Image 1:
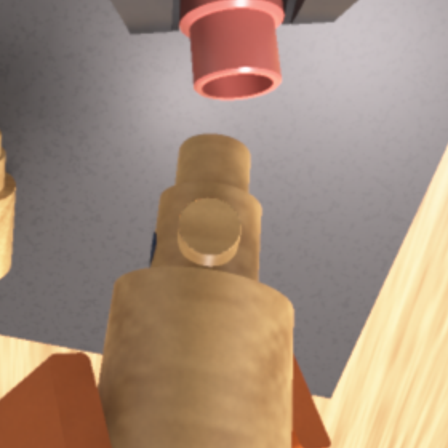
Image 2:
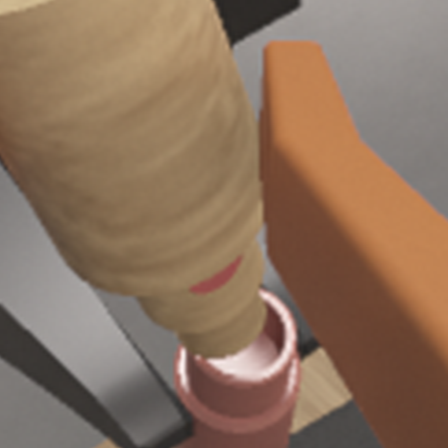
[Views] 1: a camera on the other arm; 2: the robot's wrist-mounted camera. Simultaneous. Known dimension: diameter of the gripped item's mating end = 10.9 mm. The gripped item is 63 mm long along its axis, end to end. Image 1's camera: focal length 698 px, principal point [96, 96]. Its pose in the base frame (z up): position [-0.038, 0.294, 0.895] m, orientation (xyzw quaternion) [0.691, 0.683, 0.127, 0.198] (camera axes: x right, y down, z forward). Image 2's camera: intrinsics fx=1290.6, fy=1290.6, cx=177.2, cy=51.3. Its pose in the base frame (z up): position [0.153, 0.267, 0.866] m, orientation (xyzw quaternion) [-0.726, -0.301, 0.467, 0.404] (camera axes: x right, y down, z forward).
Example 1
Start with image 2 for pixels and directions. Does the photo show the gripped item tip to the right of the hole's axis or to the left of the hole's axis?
left

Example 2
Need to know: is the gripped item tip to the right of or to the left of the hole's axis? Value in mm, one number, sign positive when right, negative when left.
-2.6

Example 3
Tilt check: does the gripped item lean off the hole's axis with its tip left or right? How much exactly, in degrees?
right, 18 deg

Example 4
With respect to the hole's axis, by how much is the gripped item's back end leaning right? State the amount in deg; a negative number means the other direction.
-18

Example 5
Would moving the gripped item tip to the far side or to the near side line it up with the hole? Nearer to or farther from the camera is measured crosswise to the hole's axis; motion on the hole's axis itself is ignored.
far side

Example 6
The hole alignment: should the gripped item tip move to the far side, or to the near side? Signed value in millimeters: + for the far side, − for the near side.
3.5

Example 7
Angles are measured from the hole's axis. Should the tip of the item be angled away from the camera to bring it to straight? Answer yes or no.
yes

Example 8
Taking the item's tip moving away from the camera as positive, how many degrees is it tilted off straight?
-5°
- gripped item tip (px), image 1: [214, 151]
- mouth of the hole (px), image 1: [237, 86]
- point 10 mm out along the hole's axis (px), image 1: [243, 148]
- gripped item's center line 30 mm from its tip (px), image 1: [196, 349]
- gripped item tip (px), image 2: [221, 319]
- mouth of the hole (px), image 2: [241, 333]
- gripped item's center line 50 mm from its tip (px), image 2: [76, 20]
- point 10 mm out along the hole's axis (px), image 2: [246, 295]
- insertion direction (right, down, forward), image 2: [-0.01, 0.61, 0.79]
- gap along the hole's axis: 10.1 mm
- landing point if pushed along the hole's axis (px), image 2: [218, 357]
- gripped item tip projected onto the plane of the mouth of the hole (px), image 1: [209, 89]

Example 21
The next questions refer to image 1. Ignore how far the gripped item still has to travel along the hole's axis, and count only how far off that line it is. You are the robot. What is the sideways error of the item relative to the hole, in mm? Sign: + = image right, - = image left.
-4.3 mm

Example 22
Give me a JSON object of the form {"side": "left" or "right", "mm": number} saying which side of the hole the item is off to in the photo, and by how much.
{"side": "left", "mm": 4.3}
